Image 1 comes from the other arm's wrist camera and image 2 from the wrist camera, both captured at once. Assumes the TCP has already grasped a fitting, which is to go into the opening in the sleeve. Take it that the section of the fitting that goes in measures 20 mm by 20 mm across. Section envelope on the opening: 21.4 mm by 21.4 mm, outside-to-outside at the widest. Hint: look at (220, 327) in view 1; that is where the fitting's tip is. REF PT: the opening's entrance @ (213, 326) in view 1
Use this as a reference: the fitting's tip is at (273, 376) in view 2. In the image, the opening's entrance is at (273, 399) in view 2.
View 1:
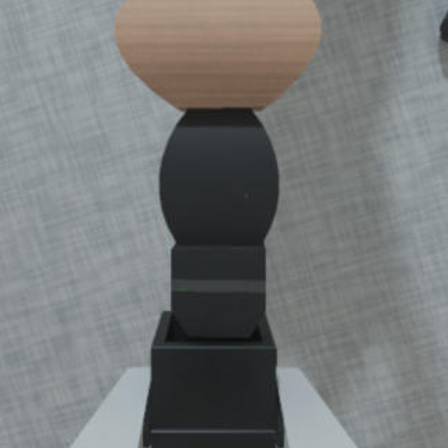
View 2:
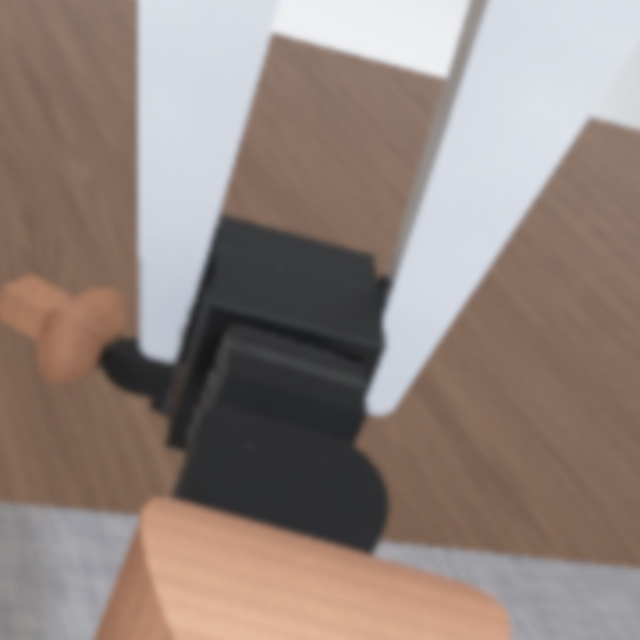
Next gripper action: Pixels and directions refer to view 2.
Roll the fitting 3° counterclockwise, as seen from its back end. Move the fitting 5 mm farther from the camera. Then slide it straight in.

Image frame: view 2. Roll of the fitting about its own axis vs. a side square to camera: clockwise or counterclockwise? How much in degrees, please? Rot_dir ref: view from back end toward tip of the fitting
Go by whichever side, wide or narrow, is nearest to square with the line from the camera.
Clockwise, 19°
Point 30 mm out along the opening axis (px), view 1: (213, 199)
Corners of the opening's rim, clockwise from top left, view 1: (171, 313), (255, 313), (262, 342), (164, 342)
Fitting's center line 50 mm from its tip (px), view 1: (220, 107)
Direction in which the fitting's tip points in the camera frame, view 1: [0.00, 1.00, 0.02]
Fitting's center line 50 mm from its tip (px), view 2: (273, 602)
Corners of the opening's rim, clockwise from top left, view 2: (224, 322), (363, 358), (320, 472), (186, 439)
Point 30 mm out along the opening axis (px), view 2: (274, 522)
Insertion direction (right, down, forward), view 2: [0.01, -0.45, 0.89]
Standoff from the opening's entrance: 1 mm
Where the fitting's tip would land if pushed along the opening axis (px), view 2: (273, 371)
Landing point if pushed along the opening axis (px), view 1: (220, 333)
